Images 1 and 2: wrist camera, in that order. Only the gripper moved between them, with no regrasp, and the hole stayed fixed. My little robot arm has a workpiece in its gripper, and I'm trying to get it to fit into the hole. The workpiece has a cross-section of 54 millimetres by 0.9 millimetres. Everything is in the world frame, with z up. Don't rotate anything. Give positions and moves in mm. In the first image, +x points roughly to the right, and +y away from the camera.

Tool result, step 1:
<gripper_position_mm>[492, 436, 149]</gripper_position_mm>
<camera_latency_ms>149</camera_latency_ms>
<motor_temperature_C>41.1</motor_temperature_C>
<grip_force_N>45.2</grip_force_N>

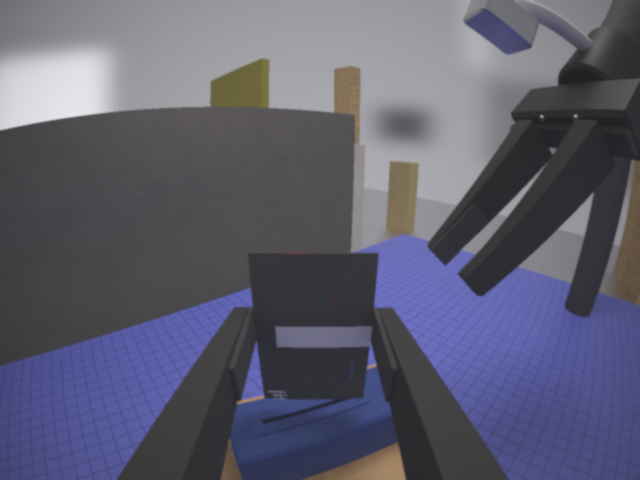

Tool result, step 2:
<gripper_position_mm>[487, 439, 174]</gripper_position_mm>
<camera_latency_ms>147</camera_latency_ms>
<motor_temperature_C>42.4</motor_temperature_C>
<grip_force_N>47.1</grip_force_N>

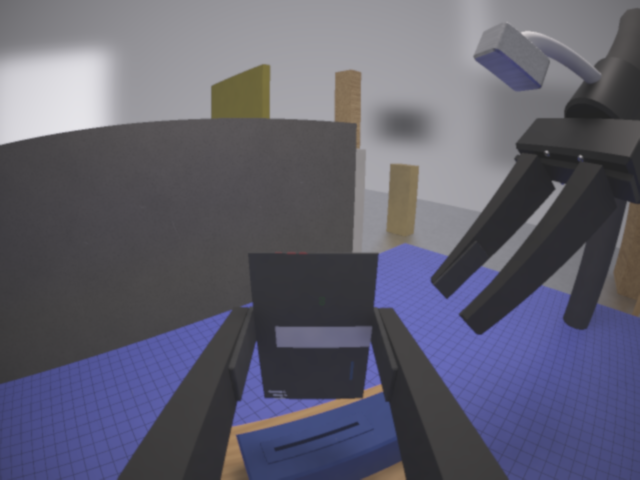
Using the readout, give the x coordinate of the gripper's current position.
487

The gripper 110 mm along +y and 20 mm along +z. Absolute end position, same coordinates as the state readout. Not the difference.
[487, 549, 194]

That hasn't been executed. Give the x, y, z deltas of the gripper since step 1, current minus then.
[-5, 3, 25]
